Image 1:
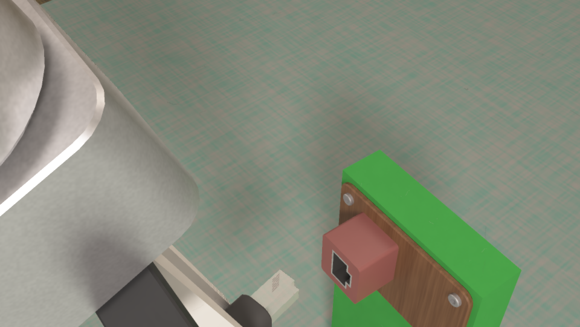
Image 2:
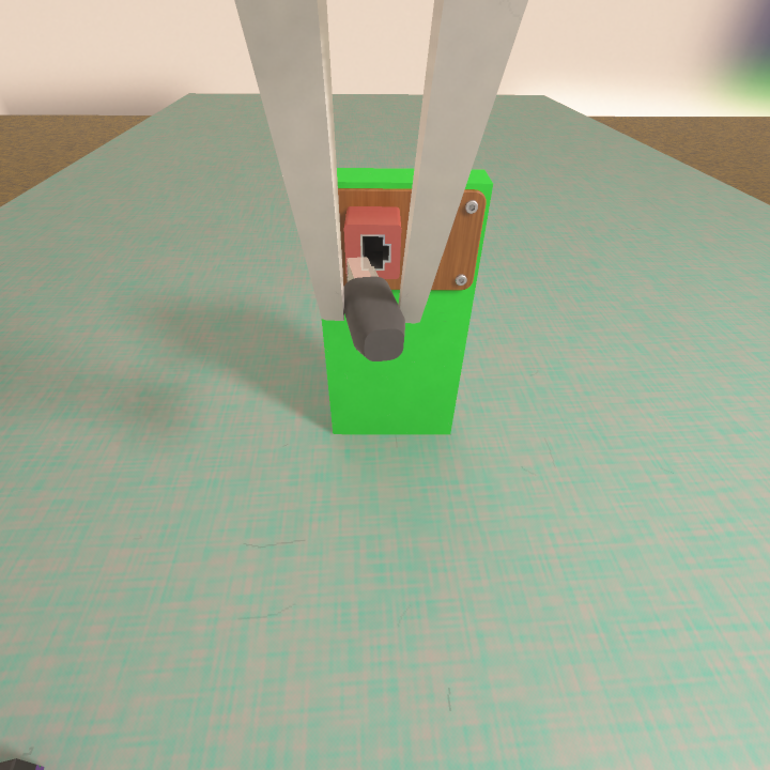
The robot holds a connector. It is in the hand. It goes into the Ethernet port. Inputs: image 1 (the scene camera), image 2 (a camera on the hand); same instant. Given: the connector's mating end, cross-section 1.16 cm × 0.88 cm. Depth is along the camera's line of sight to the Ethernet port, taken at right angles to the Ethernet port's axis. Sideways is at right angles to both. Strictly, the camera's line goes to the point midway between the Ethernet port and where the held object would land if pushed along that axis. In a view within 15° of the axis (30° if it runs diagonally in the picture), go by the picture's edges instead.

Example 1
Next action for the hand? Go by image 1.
Tilt the connector's tail end 11° toward the top of the picture and 6° to the far side, pivoting on its tip. Shift the connector 5.1 mm toward the bottom of the picture and 1.0 mm to the near side. Then slide it straight in.
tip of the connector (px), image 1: [287, 284]
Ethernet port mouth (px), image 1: [339, 269]
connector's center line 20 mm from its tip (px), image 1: [246, 322]
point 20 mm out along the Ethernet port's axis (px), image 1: [293, 297]
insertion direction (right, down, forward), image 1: [0.81, -0.42, 0.41]
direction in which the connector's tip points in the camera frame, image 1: [0.66, -0.53, 0.53]
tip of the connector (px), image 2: [356, 274]
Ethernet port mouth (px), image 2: [372, 253]
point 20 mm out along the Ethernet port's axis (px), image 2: [372, 279]
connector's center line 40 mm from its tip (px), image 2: [384, 345]
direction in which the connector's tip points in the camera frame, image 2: [-0.22, -0.65, 0.73]
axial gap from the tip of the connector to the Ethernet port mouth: 19.1 mm
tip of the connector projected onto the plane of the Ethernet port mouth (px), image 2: [359, 248]
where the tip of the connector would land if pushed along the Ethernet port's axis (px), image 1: [330, 257]
